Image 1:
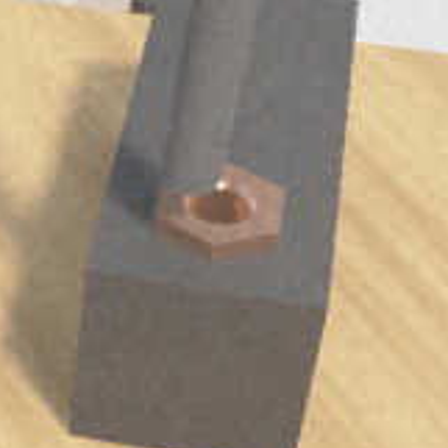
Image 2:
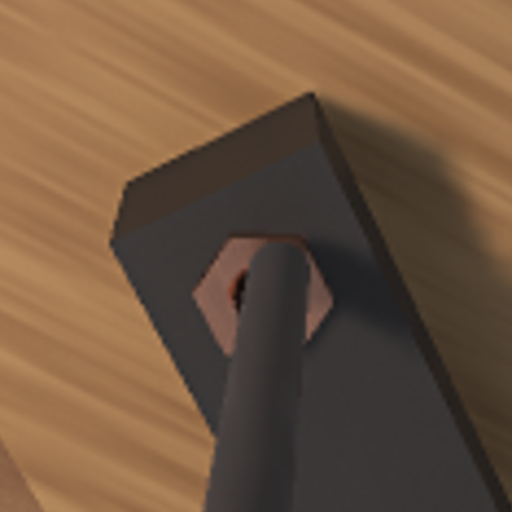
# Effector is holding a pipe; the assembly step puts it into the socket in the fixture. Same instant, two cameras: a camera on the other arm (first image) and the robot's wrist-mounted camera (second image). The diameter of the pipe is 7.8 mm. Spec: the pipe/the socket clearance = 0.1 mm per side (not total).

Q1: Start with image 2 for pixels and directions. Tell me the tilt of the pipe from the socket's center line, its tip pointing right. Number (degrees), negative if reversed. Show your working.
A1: Tip at (279, 271)
50 mm back along its center line: (258, 427)
If it were straight, that would be at (284, 431)
The difference has a component of 25.5 px left
At about 10.13 px/mm, that's 25.5 / 10.13 = 2.5 mm
Its back end leans asin(2.5 / 50) = 3° that way, so its tip points right
=> 3

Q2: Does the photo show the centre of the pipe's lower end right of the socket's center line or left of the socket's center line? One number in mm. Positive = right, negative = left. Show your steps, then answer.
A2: Tip at (279, 271), socket at (263, 298)
Gap along the axis ≈ 6.3 mm
Pushed straight in, it lands at (278, 256)
Its miss has a component of 16.1 px right
Scale that way ≈ 7.69 px/mm
Offset = 16.1 / 7.69 = 2.1 mm
=> 2.1

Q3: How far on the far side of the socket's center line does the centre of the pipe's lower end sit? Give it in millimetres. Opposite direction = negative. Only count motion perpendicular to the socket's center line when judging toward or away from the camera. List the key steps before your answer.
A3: Image 2: tip at (279, 271), socket at (263, 298)
Image 1: tip at (188, 177), socket at (220, 202)
Let g be the gap along the axis, d the offset away from image 2's camera, and s the offset to the right in image 2
s ≈ 2.1 mm
In image 2 it looks -3.3 mm out along the axis: 0.33 g + 0.95 d - 0.01 s = -3.3
In image 1 it looks 2.6 mm out along the axis: 0.8 g + 0.54 d + 0.26 s = 2.6
Solving: g = 6.4 mm, d = -5.7 mm
=> -5.7
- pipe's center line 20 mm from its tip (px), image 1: (214, 47)
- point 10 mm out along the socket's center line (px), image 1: (230, 139)
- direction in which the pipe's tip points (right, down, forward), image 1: [-0.01, 0.73, 0.69]
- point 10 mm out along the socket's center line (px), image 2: (263, 325)
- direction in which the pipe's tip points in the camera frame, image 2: [0.07, -0.40, 0.92]
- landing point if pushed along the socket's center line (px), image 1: (183, 216)
